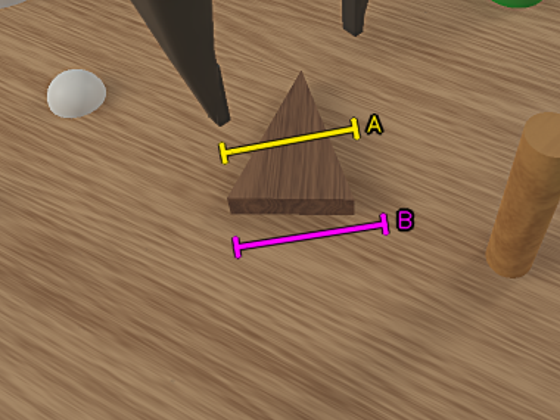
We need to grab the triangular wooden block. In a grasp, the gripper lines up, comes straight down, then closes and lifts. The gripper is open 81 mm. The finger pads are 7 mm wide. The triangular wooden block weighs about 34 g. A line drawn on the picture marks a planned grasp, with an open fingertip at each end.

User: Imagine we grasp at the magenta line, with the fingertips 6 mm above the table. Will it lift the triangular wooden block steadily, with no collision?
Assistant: No
